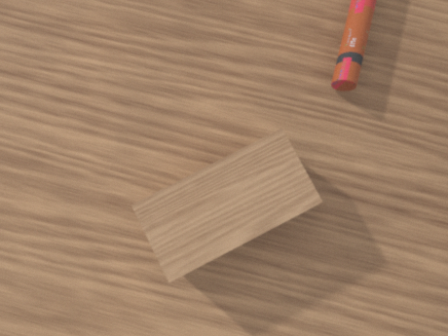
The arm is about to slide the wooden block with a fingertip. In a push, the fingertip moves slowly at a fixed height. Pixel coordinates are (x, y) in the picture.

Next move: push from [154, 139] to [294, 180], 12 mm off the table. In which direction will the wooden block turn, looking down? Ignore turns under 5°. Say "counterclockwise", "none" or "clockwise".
clockwise
